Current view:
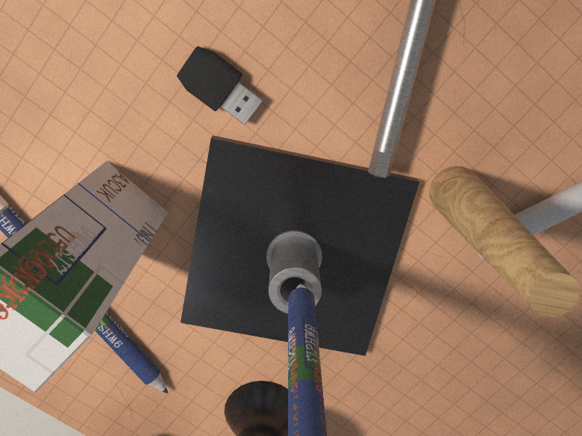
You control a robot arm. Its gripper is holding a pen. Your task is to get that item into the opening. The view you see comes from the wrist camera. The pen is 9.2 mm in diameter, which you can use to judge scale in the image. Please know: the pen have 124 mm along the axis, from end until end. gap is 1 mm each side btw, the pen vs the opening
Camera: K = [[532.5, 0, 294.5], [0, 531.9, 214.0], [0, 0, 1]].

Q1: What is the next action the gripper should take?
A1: Move the pen 2.2 mm left and 4.0 mm away from the camera. Then slide it straight in.
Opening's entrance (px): (295, 291)
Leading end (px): (300, 284)
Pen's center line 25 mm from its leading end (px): (302, 320)
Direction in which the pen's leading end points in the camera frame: [-0.01, -0.35, 0.94]
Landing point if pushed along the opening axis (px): (300, 282)
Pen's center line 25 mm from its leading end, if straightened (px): (302, 320)
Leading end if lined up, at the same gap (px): (295, 293)
